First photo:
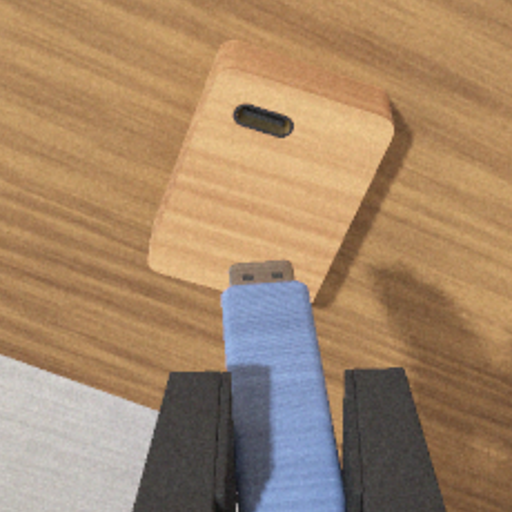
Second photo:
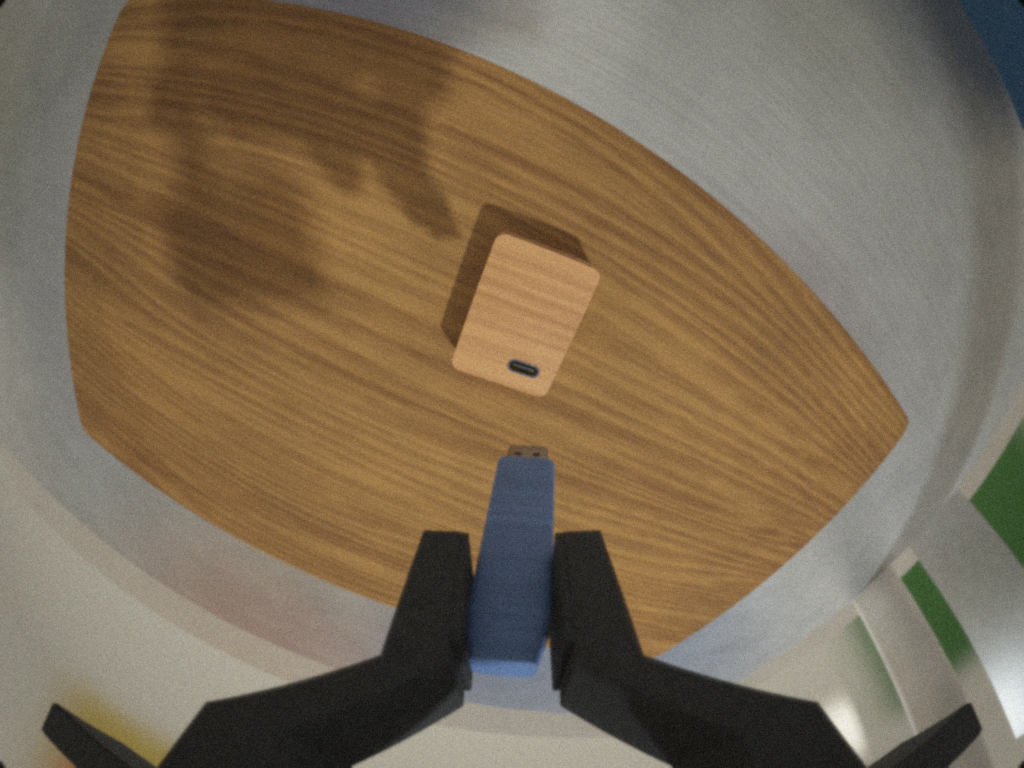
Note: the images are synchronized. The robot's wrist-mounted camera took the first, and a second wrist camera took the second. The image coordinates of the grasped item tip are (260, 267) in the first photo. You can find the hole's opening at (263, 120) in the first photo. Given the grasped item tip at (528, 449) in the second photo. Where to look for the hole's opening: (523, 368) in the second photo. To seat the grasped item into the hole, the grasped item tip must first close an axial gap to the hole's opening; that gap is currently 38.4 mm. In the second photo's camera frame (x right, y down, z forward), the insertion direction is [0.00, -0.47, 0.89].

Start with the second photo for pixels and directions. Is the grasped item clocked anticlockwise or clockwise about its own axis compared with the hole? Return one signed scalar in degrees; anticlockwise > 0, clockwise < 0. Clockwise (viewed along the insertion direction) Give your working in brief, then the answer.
Across its tip, its midline runs from (508, 448) to (548, 450)
Matched to the hole, that would run from (509, 442) to (546, 456)
So it's rolled about 21° anticlockwise
So: 21

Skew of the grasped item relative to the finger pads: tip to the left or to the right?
Right

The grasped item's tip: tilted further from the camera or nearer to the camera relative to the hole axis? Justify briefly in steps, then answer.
If it were straight, the grasped item would be seen about 37° from end-on
It's seen about 35° from end-on
Its rear end leans 37 - 35 = 2° nearer to the camera, so its tip points further from the camera
So: Further

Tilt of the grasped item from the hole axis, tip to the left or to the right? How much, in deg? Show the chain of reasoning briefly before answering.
Tip at (528, 449)
30 mm back along its center line: (515, 565)
If it were straight, that would be at (534, 569)
The difference has a component of 18.7 px to the left
At about 6.79 px/mm, that's 18.7 / 6.79 = 2.8 mm
Its rear end leans asin(2.8 / 30) = 5° that way, so its tip points to the right
So: Right, 5 degrees
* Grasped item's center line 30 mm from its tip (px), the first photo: (283, 444)
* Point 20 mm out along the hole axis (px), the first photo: (262, 190)
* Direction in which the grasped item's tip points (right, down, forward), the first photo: [-0.14, -0.55, 0.83]
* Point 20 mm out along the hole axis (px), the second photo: (525, 403)
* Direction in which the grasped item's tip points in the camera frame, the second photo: [0.09, -0.43, 0.90]
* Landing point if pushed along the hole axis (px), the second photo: (523, 369)
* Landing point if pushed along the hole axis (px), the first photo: (264, 120)

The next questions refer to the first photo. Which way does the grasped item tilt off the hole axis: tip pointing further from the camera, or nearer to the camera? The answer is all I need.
Nearer

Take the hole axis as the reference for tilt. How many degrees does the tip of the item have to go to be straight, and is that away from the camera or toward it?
2°, away from the camera
